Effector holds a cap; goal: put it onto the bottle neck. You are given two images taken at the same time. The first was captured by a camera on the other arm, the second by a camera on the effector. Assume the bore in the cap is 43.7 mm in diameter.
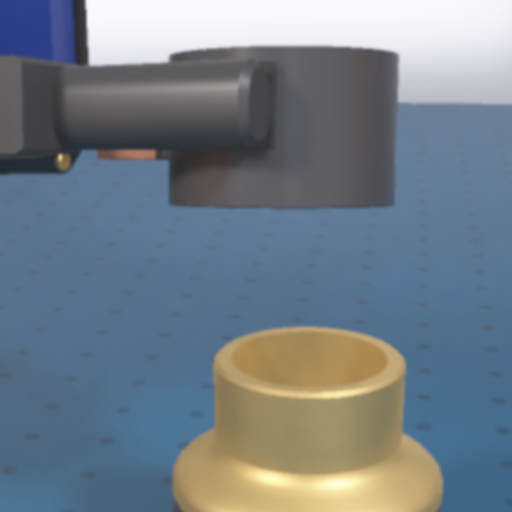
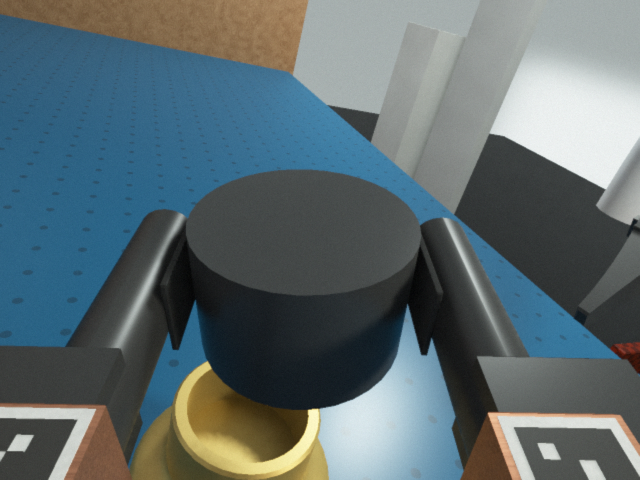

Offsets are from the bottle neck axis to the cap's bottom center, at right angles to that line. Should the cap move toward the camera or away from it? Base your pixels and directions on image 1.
away
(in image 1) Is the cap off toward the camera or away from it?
toward
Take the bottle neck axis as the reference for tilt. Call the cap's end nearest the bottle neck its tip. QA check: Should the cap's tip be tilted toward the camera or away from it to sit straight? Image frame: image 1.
The tip should be tilted 12.5° away from the camera.
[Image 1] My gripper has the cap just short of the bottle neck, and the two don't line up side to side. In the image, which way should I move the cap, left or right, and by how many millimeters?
Right, 7 mm
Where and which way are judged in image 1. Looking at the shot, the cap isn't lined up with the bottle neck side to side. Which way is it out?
Left
